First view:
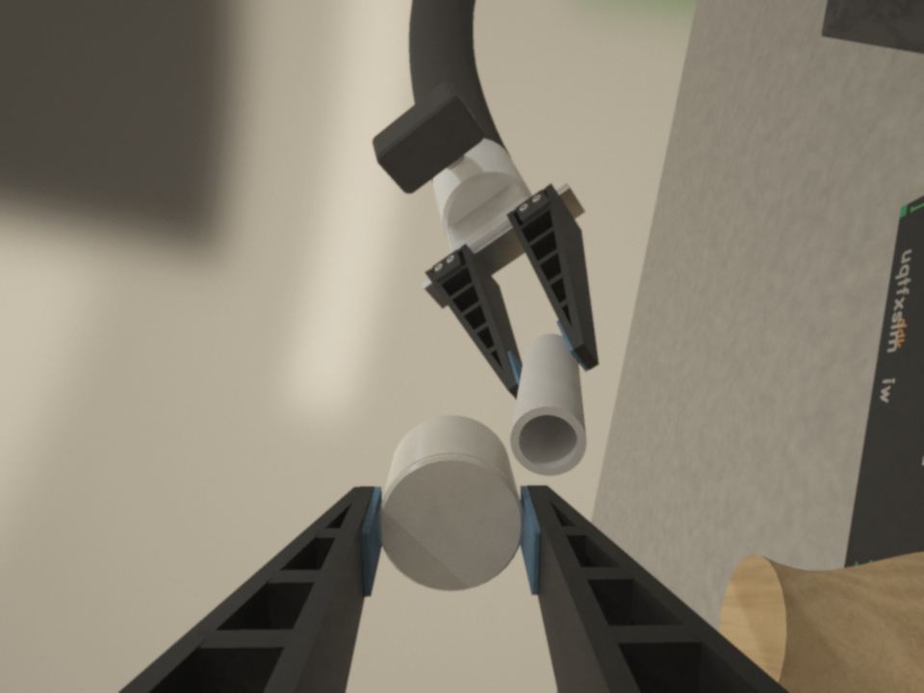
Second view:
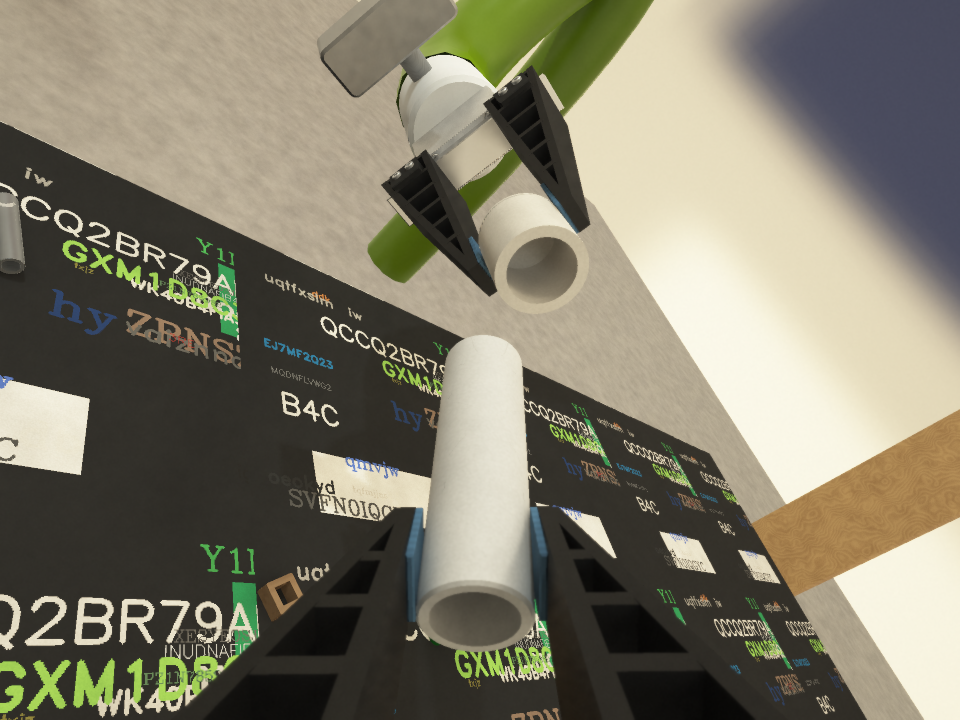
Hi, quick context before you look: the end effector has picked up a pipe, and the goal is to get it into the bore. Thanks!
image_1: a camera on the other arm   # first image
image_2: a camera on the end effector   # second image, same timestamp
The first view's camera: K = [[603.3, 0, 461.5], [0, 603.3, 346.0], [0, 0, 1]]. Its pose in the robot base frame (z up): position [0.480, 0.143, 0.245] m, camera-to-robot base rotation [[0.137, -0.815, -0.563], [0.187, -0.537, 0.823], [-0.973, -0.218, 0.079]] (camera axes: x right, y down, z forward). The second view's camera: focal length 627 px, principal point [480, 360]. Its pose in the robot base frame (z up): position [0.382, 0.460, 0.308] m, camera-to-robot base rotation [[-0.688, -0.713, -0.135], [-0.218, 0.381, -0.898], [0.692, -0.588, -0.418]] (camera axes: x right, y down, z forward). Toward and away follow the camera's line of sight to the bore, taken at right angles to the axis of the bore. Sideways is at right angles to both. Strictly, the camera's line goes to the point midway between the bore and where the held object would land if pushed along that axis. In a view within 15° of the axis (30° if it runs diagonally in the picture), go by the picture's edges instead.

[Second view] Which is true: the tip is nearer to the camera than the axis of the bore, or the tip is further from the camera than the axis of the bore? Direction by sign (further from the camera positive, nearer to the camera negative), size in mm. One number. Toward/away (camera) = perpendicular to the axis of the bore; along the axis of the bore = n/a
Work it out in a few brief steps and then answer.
The second view: tip at [483, 367], bore at [542, 271]
The first view: tip at [548, 441], bore at [451, 472]
Let g be the gap along the axis, d the offset away from the second view's camera, and s the offset to the right in the second view
s ≈ -29.4 mm
In the second view it looks 16.0 mm out along the axis: 0.51 g + 0.85 d + 0.12 s = 16.0
In the first view it looks 9.2 mm out along the axis: 0.38 g - 0.9 d - 0.21 s = 9.2
Solving: g = 25.8 mm, d = 7.5 mm
Final answer: 7.5
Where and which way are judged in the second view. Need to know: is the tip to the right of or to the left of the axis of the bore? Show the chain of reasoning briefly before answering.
Tip at [483, 367], bore at [542, 271]
Gap along the axis ≈ 25.8 mm
Pushed straight in, it lands at [469, 324]
Its miss has a component of 87.9 px to the left
Scale that way ≈ 2.99 px/mm
Offset = 87.9 / 2.99 = 29.4 mm
Final answer: Left
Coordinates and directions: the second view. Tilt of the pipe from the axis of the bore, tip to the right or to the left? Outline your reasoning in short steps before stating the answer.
Tip at [483, 367]
50 mm back along its center line: [479, 487]
If it were straight, that would be at [521, 483]
The difference has a component of 38.9 px to the left
At about 4.09 px/mm, that's 38.9 / 4.09 = 9.5 mm
Its rear end leans asin(9.5 / 50) = 11° that way, so its tip points to the right
Final answer: Right
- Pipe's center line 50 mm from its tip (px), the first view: [550, 386]
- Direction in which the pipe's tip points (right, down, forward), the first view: [-0.15, 0.29, -0.95]
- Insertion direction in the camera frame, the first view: [0.02, 0.18, -0.98]
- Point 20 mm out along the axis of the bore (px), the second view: [559, 300]
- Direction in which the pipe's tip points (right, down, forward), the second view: [0.02, -0.57, 0.82]
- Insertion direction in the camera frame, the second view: [-0.18, -0.56, 0.81]
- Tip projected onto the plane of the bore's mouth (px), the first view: [563, 473]
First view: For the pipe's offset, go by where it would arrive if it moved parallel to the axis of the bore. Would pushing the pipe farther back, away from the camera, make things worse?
Yes
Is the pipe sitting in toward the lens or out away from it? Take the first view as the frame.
out
